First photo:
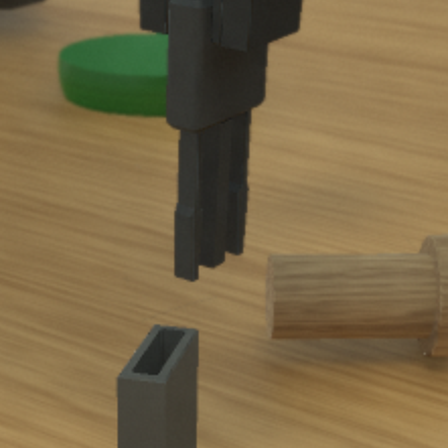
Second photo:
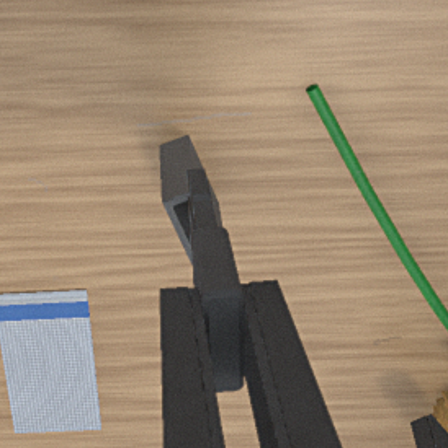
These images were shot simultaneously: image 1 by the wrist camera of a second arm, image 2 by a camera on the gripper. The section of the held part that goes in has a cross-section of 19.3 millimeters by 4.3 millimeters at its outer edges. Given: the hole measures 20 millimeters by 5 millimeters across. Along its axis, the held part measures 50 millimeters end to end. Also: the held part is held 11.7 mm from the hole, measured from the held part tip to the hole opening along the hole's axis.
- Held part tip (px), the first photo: (209, 264)
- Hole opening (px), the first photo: (159, 351)
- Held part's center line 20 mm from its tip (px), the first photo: (214, 161)
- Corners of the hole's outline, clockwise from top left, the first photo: (160, 328), (186, 331), (157, 375), (130, 372)
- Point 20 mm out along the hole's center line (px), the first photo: (159, 247)
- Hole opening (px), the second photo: (196, 234)
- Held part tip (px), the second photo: (196, 201)
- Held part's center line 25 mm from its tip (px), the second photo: (208, 264)
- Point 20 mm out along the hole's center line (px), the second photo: (201, 281)
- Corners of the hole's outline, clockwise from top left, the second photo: (171, 206), (190, 199), (219, 262), (201, 268)
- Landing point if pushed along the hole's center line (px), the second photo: (193, 177)
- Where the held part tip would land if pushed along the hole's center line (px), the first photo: (208, 322)
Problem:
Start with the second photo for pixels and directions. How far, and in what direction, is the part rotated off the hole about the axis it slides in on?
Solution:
20 degrees clockwise
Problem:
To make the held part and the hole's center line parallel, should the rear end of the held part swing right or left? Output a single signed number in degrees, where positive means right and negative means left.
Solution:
-2
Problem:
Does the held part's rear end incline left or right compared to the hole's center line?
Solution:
Right
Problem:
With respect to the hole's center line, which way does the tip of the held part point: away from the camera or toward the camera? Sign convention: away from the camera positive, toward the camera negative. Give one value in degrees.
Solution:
-1
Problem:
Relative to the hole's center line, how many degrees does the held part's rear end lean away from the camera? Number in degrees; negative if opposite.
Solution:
1
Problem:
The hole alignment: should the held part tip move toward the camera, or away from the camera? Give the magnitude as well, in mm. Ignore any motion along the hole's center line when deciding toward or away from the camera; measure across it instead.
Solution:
16.2 mm away
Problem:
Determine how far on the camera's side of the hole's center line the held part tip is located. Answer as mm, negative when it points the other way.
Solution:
16.2
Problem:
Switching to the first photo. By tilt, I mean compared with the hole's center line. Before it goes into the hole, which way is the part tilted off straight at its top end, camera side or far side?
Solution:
Camera side
